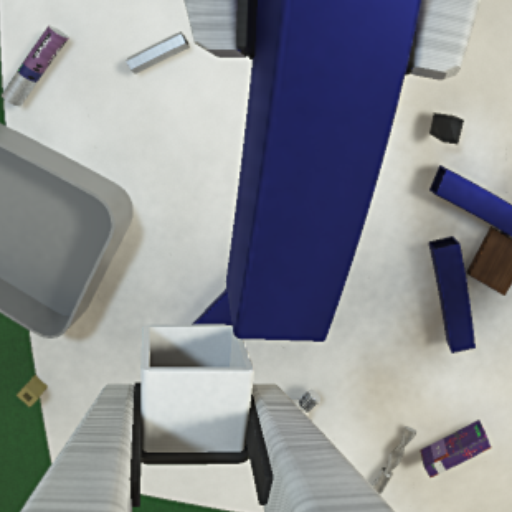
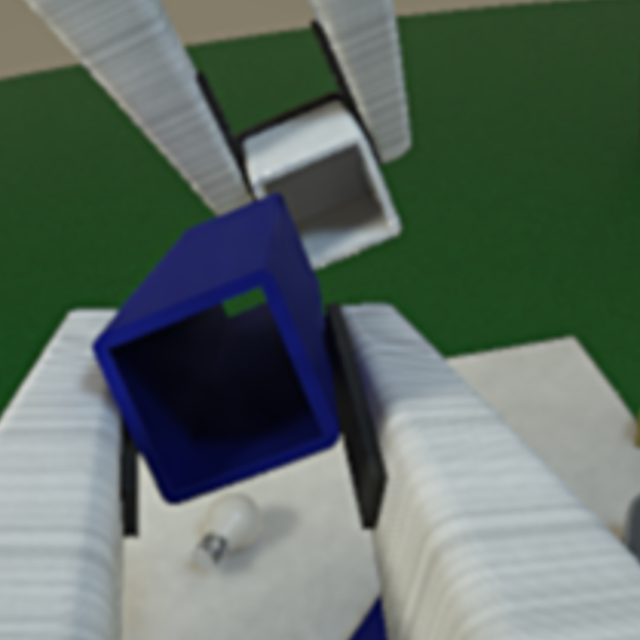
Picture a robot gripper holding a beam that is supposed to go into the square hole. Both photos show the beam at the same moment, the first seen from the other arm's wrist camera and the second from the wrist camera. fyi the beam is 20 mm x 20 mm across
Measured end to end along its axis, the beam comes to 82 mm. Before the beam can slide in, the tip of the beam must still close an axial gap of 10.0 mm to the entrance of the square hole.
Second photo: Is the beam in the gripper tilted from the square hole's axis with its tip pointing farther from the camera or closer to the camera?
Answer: Farther

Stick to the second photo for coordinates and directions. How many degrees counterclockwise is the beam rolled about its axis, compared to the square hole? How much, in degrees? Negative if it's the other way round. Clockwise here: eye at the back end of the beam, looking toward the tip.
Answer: -1

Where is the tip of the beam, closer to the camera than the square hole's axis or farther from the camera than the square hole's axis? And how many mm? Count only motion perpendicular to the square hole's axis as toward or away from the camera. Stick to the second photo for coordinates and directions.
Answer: Farther, 1 mm

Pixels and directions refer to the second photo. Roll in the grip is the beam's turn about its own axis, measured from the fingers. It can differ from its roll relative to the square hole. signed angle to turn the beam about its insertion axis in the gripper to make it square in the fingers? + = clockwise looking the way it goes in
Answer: +23°

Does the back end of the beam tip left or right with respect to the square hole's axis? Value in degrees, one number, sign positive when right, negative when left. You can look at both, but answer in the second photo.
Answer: -2

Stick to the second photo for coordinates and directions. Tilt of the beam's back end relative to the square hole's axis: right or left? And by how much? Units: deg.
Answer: Left, 2°

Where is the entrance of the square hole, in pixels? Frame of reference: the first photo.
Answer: (194, 345)

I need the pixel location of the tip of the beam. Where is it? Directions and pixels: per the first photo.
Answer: (274, 307)

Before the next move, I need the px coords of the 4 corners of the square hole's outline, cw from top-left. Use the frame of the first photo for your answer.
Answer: (149, 326), (232, 327), (246, 367), (148, 367)

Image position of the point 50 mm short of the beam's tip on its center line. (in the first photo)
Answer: (320, 82)

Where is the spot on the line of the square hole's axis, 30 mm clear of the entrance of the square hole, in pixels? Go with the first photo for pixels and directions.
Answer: (199, 213)

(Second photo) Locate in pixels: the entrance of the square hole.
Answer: (328, 207)

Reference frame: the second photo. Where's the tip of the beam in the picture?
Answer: (251, 259)

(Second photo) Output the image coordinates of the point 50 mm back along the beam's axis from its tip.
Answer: (235, 320)

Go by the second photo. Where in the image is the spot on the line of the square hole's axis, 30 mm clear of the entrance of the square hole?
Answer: (359, 279)

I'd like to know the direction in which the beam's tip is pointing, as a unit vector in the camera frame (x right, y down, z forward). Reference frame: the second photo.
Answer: [0.14, -0.22, 0.97]

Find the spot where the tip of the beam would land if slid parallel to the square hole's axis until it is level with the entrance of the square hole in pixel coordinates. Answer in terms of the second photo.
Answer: (246, 236)

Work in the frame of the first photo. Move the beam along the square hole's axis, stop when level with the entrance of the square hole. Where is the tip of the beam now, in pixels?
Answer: (269, 348)

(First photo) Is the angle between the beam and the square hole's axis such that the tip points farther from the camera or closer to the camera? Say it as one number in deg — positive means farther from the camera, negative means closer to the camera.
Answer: 19

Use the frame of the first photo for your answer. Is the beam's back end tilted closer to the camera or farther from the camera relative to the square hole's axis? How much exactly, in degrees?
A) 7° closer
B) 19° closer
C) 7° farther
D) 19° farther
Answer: B
